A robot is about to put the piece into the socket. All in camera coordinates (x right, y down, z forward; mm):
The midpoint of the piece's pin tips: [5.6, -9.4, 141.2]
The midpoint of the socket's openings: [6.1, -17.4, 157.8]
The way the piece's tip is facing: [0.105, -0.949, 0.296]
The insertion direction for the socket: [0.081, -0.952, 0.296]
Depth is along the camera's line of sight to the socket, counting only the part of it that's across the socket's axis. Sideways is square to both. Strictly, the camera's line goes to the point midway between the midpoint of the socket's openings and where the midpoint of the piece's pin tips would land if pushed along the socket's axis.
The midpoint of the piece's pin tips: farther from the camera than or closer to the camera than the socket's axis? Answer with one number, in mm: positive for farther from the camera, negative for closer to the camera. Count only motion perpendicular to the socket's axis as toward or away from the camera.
-13.5

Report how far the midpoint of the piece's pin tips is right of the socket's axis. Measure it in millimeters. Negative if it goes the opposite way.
0.7

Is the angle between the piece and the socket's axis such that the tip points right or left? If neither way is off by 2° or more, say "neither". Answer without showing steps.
neither
